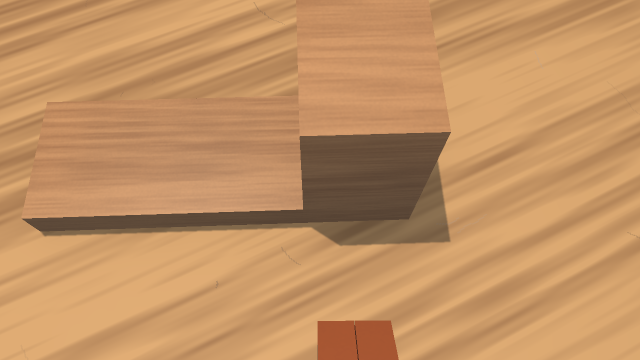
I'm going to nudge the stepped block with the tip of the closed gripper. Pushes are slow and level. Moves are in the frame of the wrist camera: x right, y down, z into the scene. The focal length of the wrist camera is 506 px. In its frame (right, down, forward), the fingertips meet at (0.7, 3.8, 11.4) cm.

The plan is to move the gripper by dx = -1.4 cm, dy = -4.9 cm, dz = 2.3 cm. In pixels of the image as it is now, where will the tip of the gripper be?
(293, 139)

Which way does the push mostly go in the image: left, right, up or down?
up

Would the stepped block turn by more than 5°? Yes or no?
No
